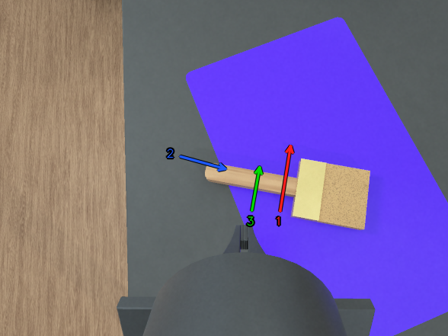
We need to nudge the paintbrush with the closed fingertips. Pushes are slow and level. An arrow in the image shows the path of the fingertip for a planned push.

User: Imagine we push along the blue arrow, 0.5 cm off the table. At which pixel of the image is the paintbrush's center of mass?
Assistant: (303, 189)

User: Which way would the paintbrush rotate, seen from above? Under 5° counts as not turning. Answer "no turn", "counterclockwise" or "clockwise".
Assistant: no turn
